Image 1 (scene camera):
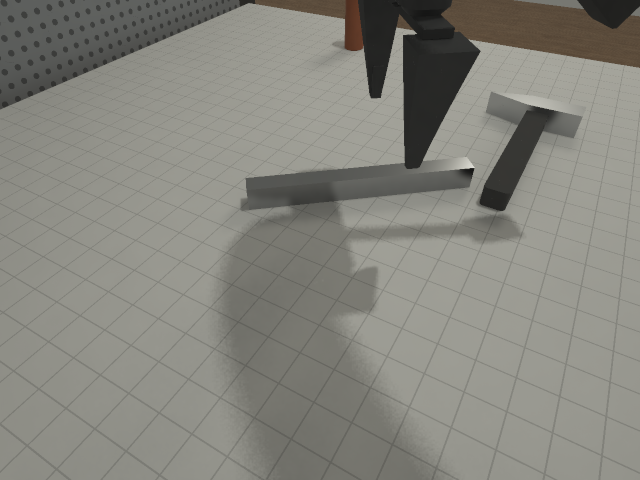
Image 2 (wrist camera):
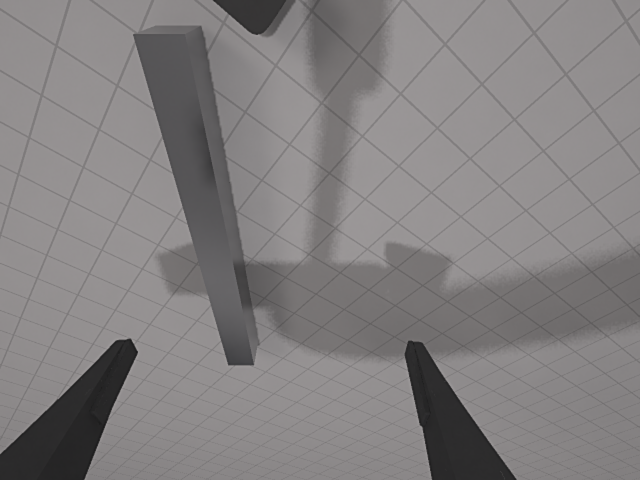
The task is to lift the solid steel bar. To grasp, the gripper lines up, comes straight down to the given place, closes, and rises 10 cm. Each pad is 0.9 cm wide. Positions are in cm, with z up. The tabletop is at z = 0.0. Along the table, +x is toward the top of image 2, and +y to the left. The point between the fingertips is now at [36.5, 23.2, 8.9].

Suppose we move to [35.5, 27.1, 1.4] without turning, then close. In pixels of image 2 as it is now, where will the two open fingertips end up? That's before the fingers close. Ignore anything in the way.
[126, 243] and [310, 245]

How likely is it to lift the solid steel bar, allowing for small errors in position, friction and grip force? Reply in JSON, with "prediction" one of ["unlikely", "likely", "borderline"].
{"prediction": "likely"}

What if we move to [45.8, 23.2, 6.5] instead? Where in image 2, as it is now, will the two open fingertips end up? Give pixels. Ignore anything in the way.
[61, 68] and [440, 73]

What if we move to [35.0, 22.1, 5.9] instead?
[193, 310] and [411, 312]

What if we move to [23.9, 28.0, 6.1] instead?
[141, 423] and [297, 423]

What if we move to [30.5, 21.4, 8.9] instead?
[211, 419] and [424, 420]

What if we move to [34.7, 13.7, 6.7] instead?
[372, 327] and [595, 329]

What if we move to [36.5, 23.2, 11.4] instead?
[104, 409] and [420, 411]

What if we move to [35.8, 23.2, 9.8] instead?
[130, 376] and [408, 378]

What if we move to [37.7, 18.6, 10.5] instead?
[244, 365] and [561, 367]
